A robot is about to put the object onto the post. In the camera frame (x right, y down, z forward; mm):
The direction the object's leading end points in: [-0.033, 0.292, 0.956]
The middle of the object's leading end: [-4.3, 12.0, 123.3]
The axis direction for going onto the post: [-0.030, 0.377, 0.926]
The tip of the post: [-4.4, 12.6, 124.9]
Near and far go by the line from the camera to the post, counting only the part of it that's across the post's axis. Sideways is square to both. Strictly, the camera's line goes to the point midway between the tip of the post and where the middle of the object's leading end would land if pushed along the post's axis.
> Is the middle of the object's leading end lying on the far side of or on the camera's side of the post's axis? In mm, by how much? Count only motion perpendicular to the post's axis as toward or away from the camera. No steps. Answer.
0 mm
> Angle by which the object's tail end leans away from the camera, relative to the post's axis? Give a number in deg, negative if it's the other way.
-5
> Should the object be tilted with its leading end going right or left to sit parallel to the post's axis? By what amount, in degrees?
0°
